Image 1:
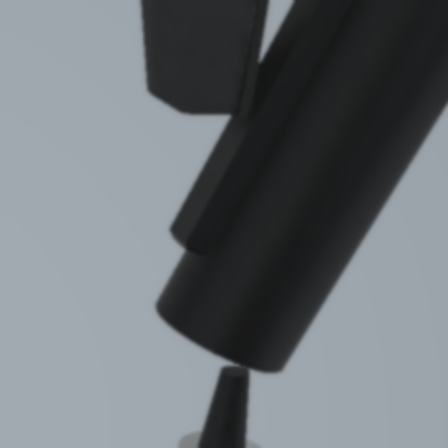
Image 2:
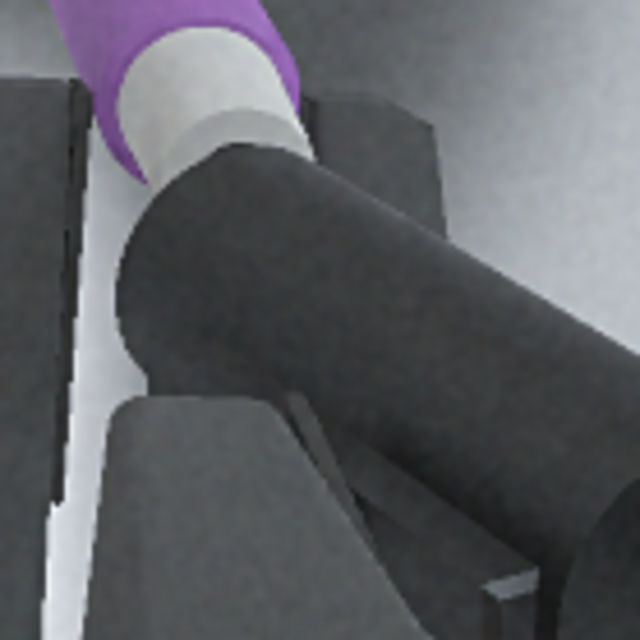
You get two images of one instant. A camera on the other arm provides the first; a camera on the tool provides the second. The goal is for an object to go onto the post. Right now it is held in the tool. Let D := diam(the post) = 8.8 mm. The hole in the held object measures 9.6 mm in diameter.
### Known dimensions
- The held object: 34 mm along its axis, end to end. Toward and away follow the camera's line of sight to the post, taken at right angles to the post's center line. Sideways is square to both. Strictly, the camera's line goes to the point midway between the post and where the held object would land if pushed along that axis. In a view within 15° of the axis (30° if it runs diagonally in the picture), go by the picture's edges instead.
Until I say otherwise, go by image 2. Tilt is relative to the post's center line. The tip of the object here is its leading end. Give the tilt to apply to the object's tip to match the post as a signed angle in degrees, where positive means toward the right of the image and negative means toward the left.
+19°
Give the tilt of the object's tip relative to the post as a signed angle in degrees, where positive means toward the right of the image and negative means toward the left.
-19°
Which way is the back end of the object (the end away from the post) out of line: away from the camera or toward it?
Away from the camera
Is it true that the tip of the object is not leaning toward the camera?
No
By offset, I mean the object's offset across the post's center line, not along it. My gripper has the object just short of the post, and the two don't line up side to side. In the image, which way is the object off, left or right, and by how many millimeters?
Left, 2.1 mm
